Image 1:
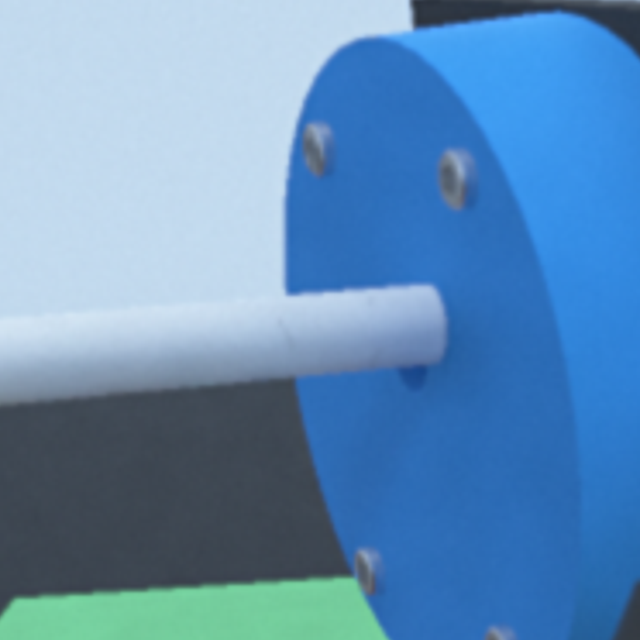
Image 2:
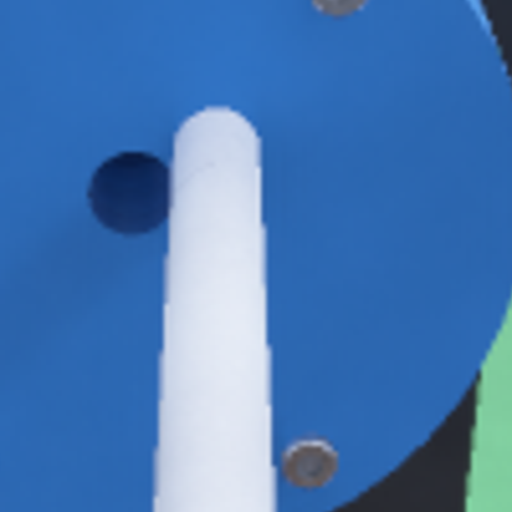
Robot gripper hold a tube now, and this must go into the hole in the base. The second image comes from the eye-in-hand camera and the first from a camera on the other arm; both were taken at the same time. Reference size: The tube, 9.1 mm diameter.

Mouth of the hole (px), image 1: [409, 354]
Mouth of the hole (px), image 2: [132, 194]
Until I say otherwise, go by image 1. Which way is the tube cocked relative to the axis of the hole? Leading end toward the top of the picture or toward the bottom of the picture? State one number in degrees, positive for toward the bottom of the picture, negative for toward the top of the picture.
5.2
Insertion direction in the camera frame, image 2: [0.04, -0.61, 0.79]
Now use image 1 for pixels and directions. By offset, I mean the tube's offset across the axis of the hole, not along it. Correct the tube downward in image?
Yes
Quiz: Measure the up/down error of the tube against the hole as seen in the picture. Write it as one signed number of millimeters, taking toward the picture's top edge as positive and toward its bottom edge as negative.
+3 mm
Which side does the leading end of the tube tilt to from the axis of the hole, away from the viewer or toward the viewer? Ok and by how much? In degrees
1.4 degrees toward
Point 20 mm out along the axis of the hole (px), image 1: [256, 383]
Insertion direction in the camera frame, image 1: [0.88, -0.26, 0.40]
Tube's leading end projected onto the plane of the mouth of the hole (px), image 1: [435, 323]
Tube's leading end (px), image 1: [431, 324]
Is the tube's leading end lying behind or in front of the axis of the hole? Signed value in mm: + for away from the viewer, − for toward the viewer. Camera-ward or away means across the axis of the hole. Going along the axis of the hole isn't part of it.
-10
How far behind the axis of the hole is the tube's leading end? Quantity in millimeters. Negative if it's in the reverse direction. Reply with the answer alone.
-10
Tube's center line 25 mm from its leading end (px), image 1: [227, 342]
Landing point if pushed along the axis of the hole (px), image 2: [215, 148]
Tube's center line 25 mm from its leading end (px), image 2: [215, 230]
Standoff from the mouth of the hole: 1 mm
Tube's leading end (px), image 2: [216, 150]
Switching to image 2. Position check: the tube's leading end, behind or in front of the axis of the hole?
In front
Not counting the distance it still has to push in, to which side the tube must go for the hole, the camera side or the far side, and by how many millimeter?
To the far side, 4 mm.
